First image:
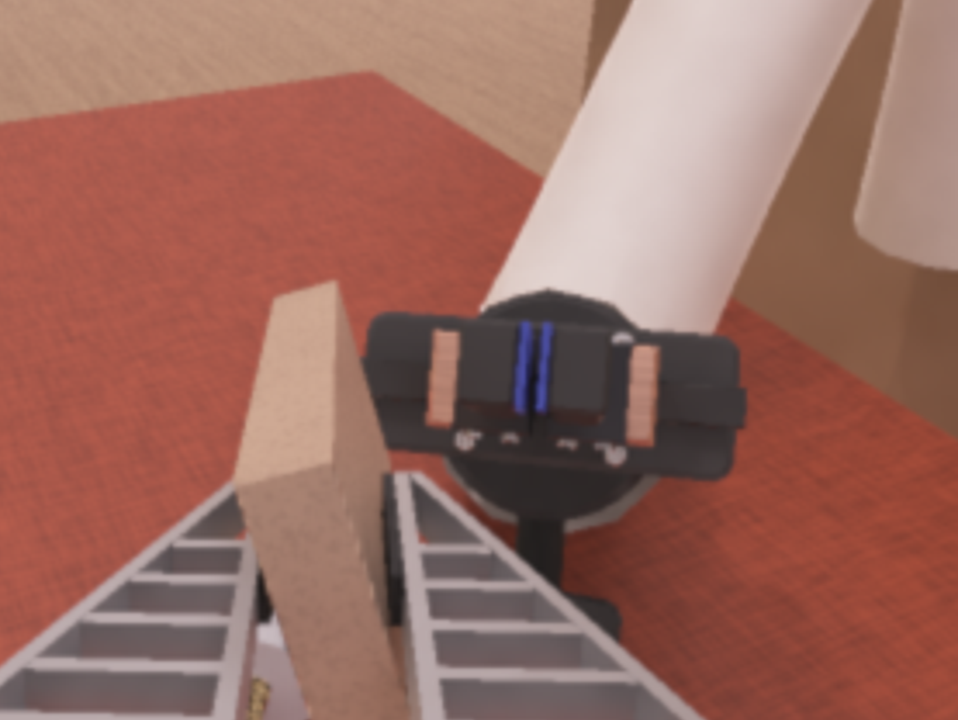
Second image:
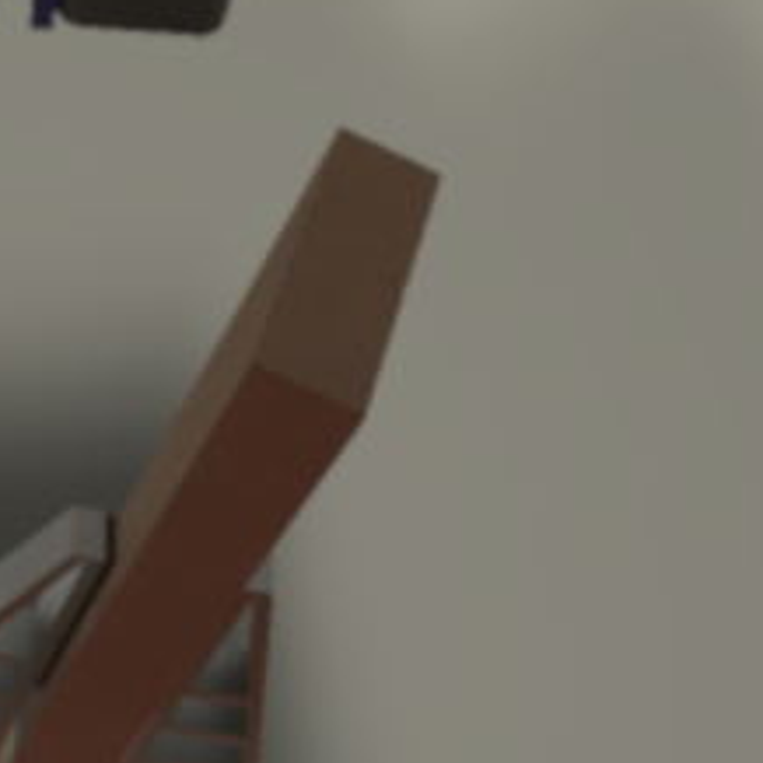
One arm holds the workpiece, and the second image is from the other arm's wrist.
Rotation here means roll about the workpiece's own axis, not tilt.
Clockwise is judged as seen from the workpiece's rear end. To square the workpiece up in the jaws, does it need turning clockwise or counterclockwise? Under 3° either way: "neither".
clockwise
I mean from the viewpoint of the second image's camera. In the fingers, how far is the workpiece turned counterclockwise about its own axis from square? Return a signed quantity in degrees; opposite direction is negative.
-17
